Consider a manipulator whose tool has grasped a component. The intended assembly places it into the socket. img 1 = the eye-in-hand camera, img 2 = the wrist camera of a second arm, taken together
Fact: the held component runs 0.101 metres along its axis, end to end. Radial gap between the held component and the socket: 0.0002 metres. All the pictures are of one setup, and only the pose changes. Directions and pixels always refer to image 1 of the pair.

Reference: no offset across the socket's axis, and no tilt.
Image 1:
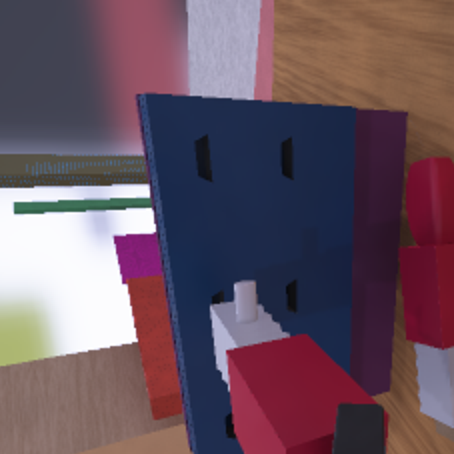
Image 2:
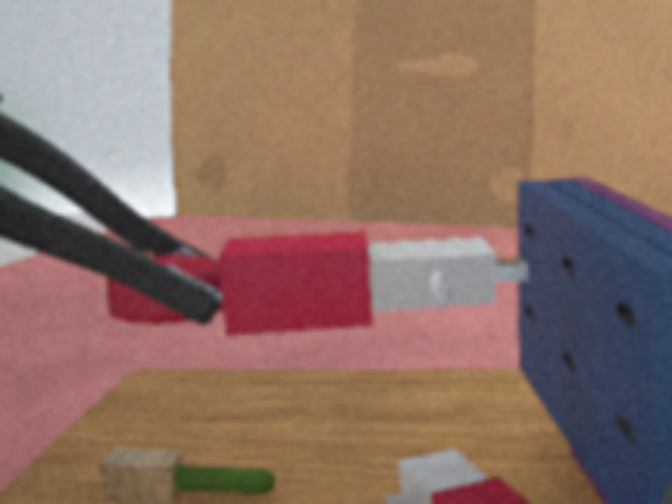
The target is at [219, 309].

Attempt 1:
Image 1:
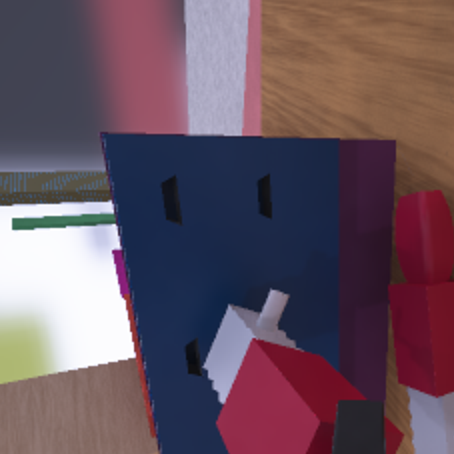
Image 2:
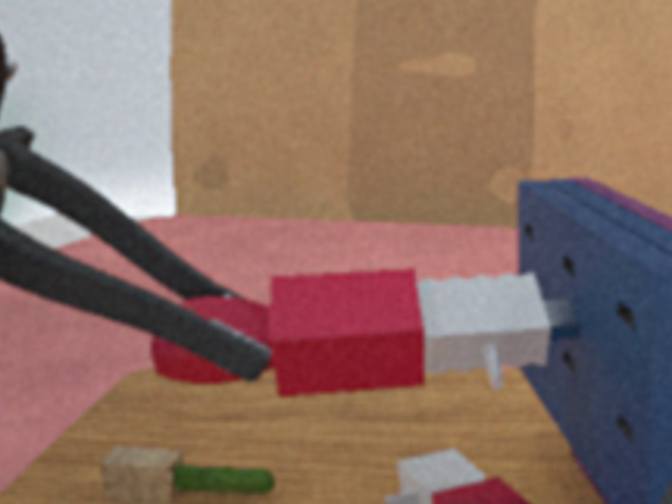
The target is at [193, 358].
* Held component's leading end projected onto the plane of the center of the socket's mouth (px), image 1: [228, 329]

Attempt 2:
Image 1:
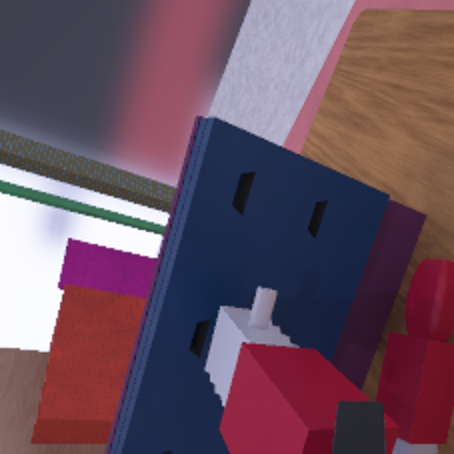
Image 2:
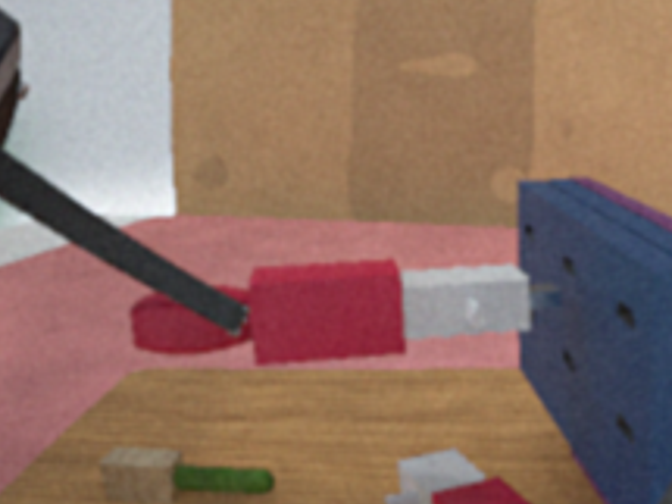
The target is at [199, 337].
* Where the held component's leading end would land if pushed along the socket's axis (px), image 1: [222, 324]
